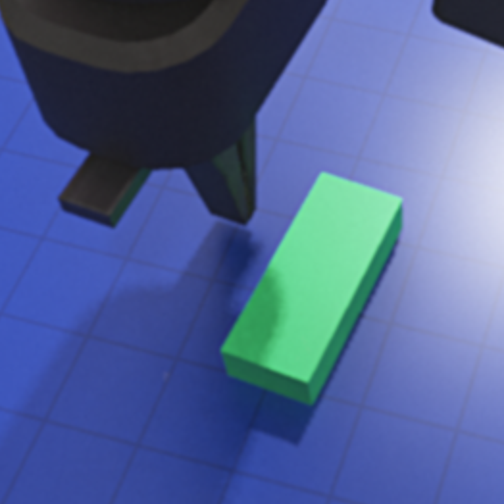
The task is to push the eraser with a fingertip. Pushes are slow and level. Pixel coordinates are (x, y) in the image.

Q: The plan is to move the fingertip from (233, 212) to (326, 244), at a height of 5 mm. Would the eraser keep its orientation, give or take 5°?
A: No.

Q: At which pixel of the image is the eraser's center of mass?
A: (317, 284)
